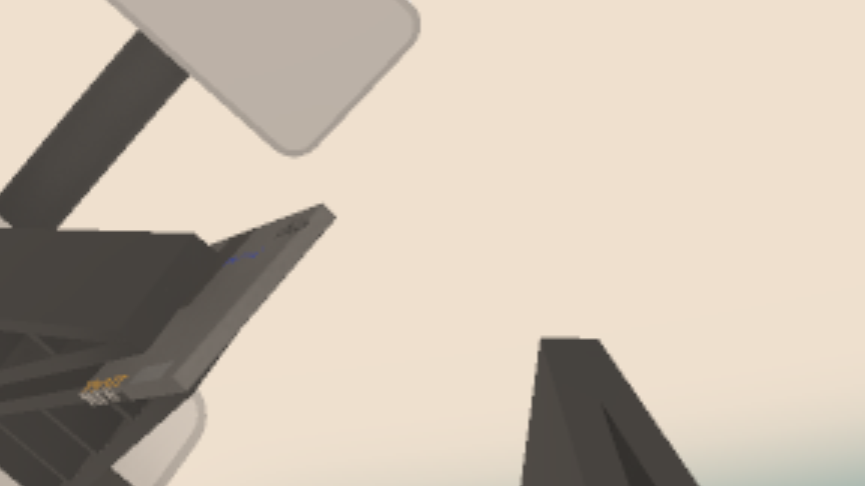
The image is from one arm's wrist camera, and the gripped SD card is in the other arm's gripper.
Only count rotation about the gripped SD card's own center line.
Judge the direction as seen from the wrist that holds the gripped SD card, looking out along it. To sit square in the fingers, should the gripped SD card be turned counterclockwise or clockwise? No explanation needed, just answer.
Clockwise

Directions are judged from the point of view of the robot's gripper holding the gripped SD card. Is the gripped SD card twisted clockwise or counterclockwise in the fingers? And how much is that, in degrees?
Counterclockwise, 4.4 degrees

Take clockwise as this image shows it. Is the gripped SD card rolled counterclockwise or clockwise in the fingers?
Clockwise
